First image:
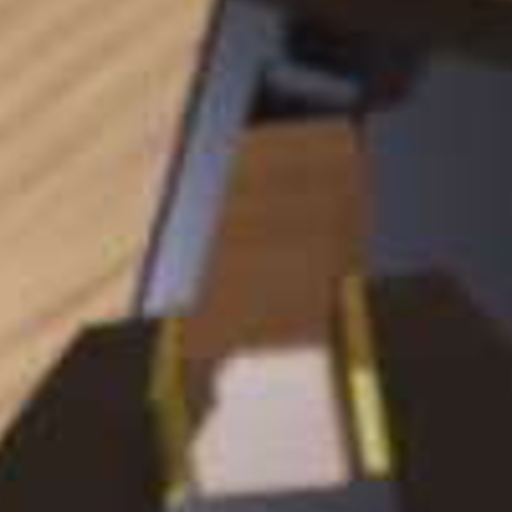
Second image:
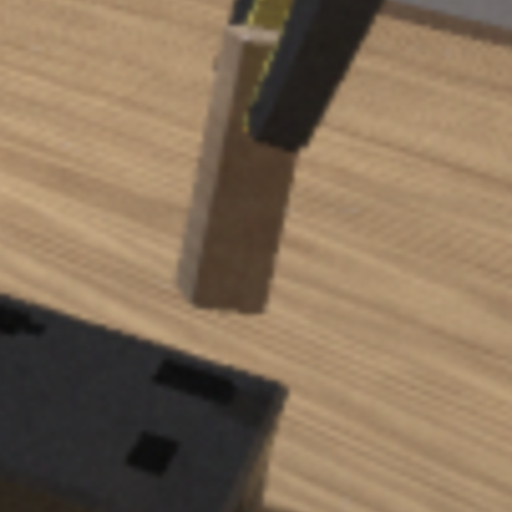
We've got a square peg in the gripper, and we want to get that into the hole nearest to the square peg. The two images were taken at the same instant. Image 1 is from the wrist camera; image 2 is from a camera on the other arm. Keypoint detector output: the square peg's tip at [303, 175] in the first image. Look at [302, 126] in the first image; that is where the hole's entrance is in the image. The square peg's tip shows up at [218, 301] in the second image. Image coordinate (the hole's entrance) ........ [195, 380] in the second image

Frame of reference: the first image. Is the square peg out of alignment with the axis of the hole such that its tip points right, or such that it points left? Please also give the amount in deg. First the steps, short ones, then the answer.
Tip at [303, 175]
30 mm back along its center line: [269, 374]
If it were straight, that would be at [301, 349]
The difference has a component of 31.1 px left
At about 14.58 px/mm, that's 31.1 / 14.58 = 2.1 mm
Its rear end leans asin(2.1 / 30) = 4° that way, so its tip points right
Final answer: Right, 4°
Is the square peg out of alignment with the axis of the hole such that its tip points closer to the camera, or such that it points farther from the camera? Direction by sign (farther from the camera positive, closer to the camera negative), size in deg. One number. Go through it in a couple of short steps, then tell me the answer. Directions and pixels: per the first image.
Tip at [303, 175]
30 mm back along its center line: [269, 374]
If it were straight, that would be at [301, 349]
The difference has a component of 27.3 px farther from the camera
At about 13.78 px/mm, that's 27.3 / 13.78 = 2.0 mm
Its rear end leans asin(2.0 / 30) = 4° that way, so its tip points closer to the camera
Final answer: -4
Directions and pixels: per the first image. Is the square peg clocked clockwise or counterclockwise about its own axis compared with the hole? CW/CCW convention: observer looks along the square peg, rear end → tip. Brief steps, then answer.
Across its tip, its midline runs from [251, 181] to [356, 169]
Matched to the hole, that would run from [252, 160] to [355, 190]
So it's rolled about 24° counterclockwise
Final answer: Counterclockwise
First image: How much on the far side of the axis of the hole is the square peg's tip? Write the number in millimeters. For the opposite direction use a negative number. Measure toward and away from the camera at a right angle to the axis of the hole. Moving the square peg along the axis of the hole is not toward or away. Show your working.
The first image: tip at [303, 175], hole at [302, 126]
The second image: tip at [218, 301], hole at [195, 380]
Let g be the gap along the axis, d the offset away from the first image's camera, and s the offset to the right in the first image
s ≈ 0.2 mm
In the first image it looks 4.1 mm out along the axis: 0.36 g + 0.93 d = 4.1
In the second image it looks 10.9 mm out along the axis: 0.94 g - 0.05 d - 0.34 s = 10.9
Solving: g = 11.7 mm, d = -0.1 mm
Final answer: -0.1
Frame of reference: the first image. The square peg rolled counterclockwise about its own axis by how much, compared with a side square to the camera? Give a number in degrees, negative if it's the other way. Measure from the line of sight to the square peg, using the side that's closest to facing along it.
18
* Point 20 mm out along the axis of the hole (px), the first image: [300, 215]
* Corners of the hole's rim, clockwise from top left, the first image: [262, 60], [371, 89], [342, 193], [234, 164]
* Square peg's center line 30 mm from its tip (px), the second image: [263, 77]
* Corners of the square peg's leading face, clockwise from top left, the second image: [176, 286], [243, 294], [261, 315], [192, 307]
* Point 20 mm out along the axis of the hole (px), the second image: [235, 241]
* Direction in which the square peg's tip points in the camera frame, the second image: [-0.17, 0.95, 0.25]
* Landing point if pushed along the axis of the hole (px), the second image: [195, 381]
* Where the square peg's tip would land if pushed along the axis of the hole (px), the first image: [304, 126]
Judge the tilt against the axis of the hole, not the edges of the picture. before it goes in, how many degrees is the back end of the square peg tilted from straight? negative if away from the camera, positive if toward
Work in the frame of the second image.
-3°
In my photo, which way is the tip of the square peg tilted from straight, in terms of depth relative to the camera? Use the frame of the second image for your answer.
Toward the camera
